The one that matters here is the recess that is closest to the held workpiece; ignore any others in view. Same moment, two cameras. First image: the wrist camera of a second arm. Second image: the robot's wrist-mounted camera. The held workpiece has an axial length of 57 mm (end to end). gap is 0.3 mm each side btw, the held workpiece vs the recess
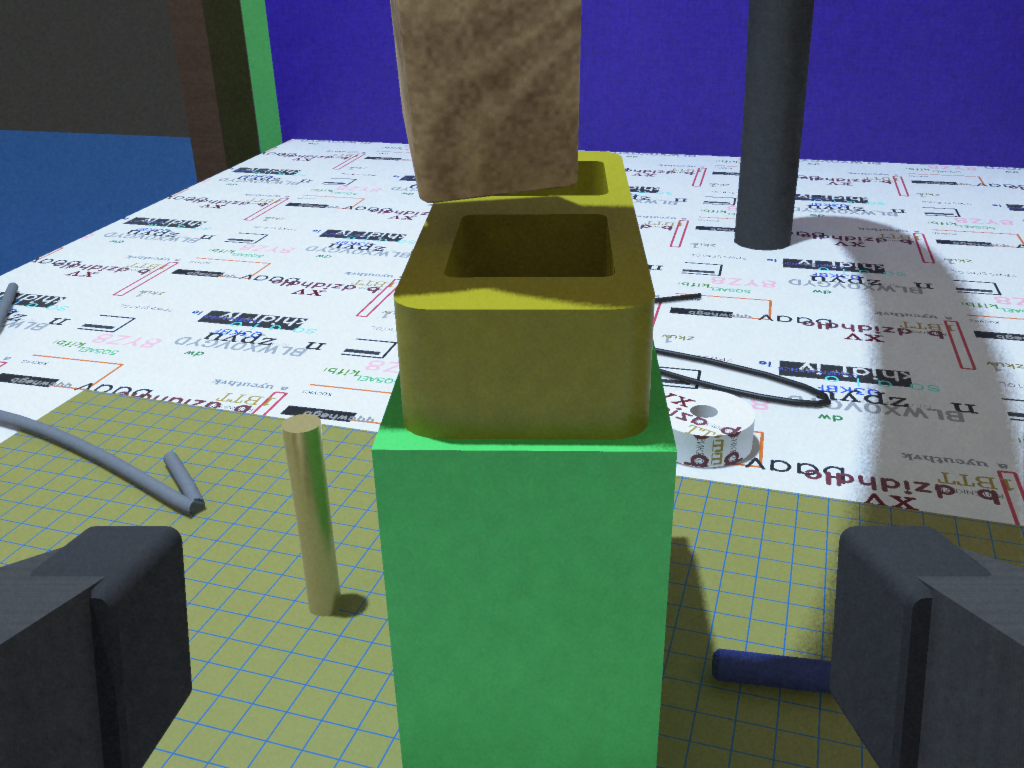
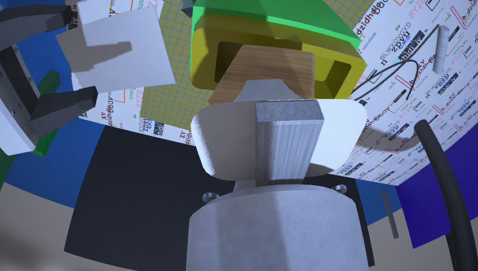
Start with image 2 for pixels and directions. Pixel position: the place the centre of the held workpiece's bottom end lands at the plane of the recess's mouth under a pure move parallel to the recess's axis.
[273, 57]
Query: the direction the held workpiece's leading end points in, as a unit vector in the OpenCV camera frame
[0.27, -0.72, 0.64]
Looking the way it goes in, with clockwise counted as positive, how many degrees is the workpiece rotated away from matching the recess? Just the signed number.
-12.3
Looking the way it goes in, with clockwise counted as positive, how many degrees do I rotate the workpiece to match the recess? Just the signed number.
+12.3
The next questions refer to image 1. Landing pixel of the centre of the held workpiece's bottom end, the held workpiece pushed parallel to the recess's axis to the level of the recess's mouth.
[487, 222]
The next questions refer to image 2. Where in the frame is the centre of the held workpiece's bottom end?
[276, 71]
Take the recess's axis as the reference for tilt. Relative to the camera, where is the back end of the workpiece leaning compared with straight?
Toward the camera
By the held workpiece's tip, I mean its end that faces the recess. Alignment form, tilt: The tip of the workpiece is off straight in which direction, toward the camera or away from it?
The tip is off straight by 5.6° away from the camera.
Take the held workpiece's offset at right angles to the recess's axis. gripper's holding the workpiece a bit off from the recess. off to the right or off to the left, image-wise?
to the right
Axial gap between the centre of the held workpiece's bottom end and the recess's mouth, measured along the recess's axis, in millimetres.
17.8 mm
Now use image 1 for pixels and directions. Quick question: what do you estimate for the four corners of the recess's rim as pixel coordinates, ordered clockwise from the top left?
[462, 214], [606, 213], [615, 276], [442, 277]
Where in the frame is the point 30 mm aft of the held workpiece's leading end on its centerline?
[478, 17]
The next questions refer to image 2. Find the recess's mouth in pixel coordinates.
[247, 66]
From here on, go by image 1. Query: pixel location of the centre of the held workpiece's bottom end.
[485, 147]
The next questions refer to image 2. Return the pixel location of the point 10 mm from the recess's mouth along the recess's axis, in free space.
[248, 75]
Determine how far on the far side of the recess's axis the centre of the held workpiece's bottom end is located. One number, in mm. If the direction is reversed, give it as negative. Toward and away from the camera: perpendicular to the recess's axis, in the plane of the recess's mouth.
-4.9
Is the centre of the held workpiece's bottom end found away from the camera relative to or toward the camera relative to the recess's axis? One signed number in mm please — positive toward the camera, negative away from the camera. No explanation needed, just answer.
+4.9
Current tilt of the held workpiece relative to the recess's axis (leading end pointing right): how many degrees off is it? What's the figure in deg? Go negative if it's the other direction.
+15.7
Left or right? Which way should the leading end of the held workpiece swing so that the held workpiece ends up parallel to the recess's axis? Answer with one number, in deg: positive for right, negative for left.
-15.7
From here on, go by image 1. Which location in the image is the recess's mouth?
[531, 242]
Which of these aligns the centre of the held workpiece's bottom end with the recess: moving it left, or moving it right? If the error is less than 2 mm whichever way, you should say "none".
Right
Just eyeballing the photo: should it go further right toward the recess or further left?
It should go further right.
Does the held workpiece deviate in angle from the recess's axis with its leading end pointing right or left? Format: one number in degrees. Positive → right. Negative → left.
+0.6
